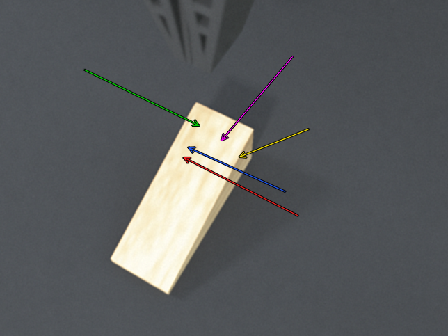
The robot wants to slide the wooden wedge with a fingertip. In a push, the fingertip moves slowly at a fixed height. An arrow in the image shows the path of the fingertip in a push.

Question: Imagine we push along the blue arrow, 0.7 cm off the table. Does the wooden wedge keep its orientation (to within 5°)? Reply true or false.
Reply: false

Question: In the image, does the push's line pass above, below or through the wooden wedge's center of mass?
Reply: Above it

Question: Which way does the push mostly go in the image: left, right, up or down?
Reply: left

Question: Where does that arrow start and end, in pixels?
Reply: From (285, 191) to (188, 147)
